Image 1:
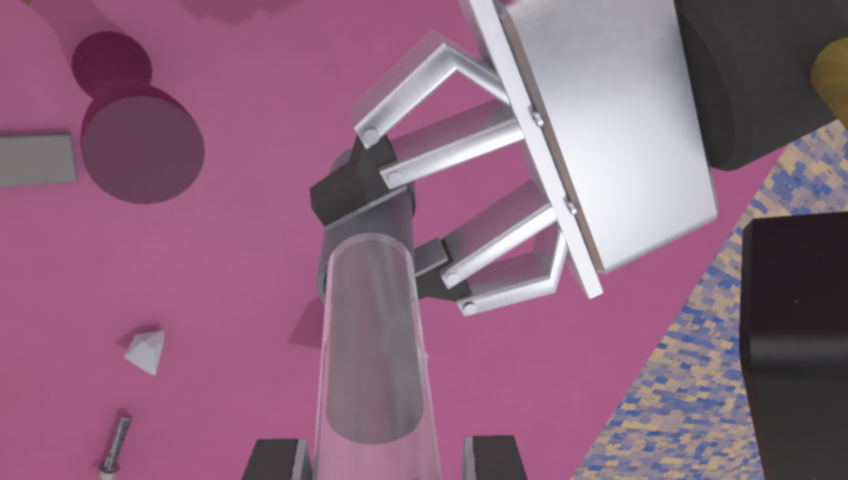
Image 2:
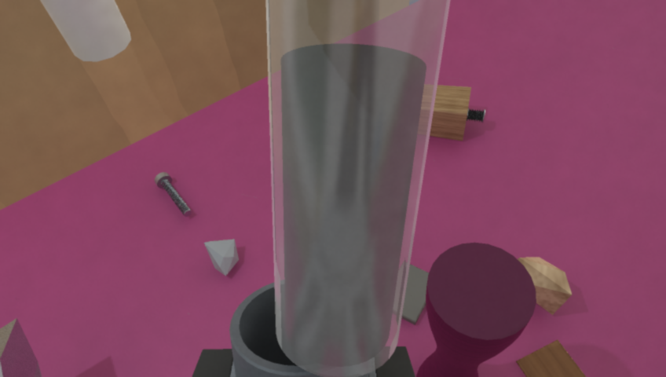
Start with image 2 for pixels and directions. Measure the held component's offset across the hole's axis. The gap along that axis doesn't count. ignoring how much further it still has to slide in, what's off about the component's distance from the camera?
it's too close

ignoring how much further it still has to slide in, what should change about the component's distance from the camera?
make it farther

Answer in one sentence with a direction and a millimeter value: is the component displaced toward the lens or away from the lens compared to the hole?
It is displaced 6 mm toward the lens.

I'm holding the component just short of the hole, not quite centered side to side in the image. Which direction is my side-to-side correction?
Leftward.

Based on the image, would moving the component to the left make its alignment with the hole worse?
No

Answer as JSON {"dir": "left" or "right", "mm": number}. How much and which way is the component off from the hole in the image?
{"dir": "right", "mm": 7}

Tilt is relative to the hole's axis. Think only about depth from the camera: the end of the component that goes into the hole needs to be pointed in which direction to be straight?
Toward the camera

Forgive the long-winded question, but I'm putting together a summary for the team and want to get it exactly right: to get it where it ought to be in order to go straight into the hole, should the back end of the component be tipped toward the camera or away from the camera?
Away

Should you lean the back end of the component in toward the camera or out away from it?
away

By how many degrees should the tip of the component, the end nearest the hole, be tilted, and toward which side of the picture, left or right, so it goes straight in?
3° to the right
